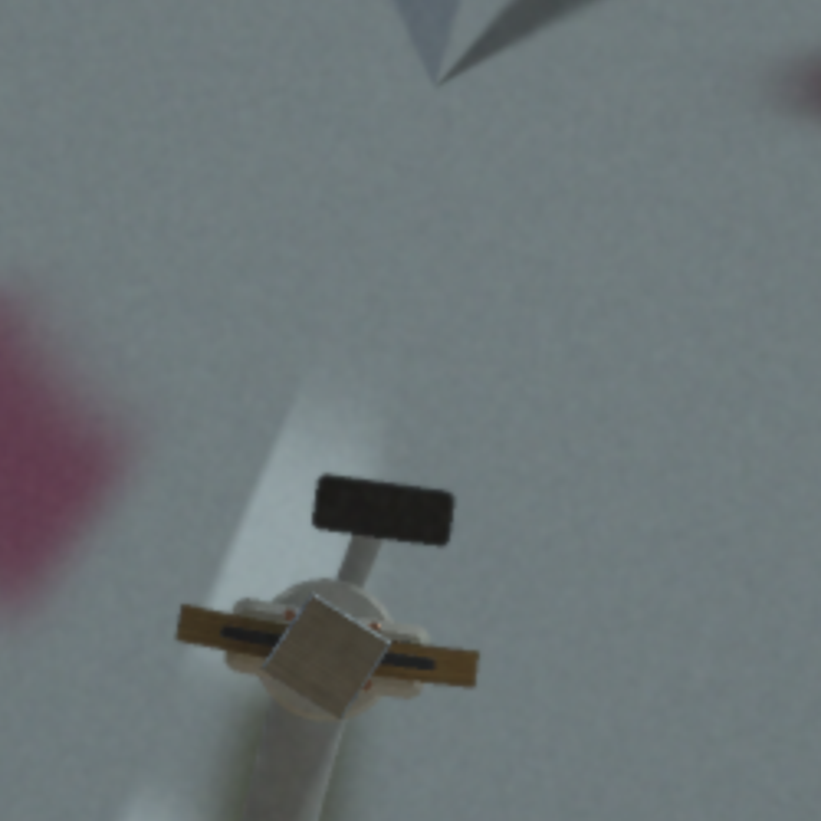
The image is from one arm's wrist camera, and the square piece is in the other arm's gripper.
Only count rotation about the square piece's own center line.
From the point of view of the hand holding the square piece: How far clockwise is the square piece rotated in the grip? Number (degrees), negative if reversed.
-24
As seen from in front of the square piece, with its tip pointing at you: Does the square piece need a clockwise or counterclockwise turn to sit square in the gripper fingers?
Counterclockwise
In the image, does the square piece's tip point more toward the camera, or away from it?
Toward
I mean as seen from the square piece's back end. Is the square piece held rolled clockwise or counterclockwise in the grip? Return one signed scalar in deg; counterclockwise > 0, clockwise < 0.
24
